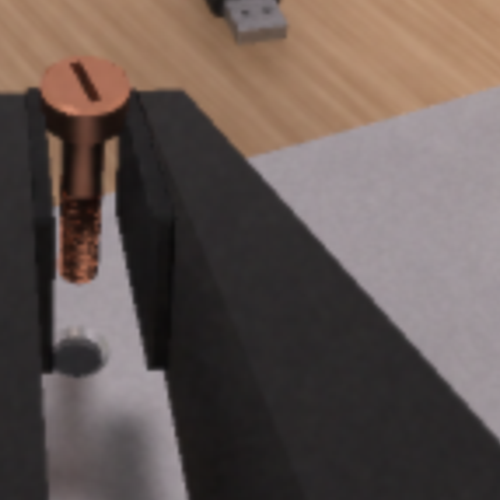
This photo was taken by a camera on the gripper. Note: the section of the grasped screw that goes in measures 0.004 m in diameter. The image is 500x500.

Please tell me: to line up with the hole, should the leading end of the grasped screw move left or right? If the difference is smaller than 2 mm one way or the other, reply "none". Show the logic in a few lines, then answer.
Bottom at (78, 269), hole at (76, 352)
Gap along the axis ≈ 9.0 mm
Pushed straight in, it lands at (75, 325)
Its miss has a component of 2.7 px left
Scale that way ≈ 9.96 px/mm
Offset = 2.7 / 9.96 = 0.3 mm
Final answer: none

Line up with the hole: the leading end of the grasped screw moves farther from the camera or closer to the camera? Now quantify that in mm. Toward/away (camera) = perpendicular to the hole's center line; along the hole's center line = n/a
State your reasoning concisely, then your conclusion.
Bottom at (78, 269), hole at (76, 352)
Gap along the axis ≈ 9.0 mm
Pushed straight in, it lands at (75, 325)
Its miss has a component of 26.3 px farther from the camera
Scale that way ≈ 7.82 px/mm
Offset = 26.3 / 7.82 = 3.4 mm
Final answer: 3.4 mm closer

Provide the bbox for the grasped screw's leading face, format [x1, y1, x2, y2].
[57, 254, 99, 285]

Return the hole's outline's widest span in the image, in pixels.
51

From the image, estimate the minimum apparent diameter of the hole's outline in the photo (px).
40

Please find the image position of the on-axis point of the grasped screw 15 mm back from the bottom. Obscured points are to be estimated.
(82, 160)

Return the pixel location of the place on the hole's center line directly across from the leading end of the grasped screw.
(79, 296)

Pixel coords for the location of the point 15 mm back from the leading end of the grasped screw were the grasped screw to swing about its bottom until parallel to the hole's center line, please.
(83, 161)
